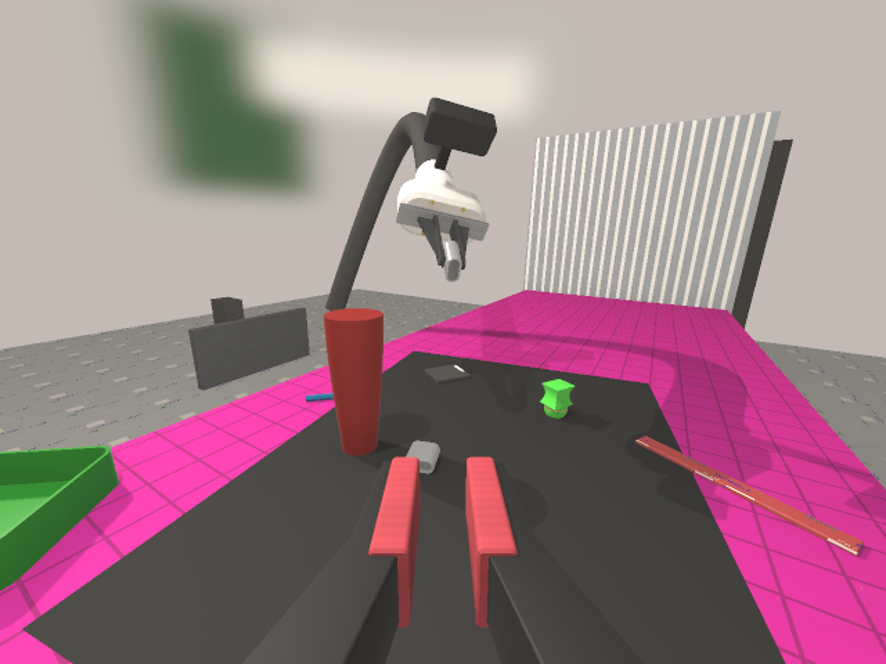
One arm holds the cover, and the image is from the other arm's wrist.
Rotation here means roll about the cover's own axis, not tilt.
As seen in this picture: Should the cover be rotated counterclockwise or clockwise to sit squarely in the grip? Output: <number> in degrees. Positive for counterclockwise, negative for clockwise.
-12
